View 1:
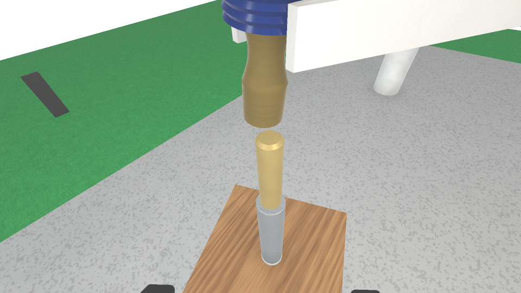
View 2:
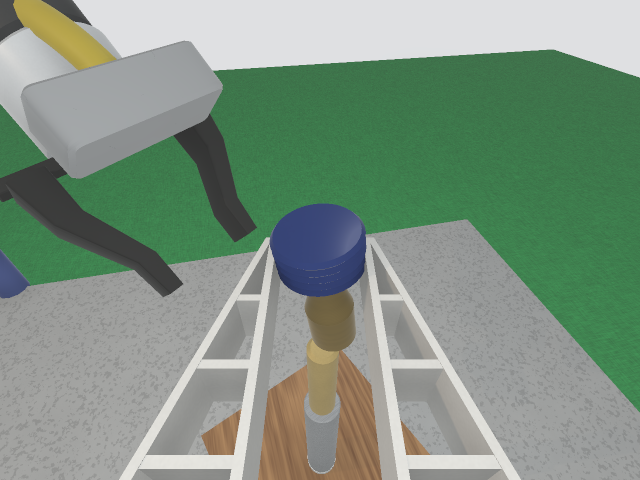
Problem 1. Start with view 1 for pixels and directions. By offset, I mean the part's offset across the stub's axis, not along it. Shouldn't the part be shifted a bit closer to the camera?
Yes
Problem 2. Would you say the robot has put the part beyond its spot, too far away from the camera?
Yes
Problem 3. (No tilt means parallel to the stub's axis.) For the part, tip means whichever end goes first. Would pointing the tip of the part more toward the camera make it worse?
No
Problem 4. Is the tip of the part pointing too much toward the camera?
No
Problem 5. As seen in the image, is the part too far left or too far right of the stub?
Too far left
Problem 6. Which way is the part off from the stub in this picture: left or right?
left
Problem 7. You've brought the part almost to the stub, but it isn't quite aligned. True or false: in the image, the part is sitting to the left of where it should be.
True
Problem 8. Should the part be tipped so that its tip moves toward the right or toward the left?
Its tip should move toward the right.
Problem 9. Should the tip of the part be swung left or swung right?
It should be swung right.
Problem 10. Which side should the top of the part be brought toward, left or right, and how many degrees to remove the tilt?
Left, 4.4°
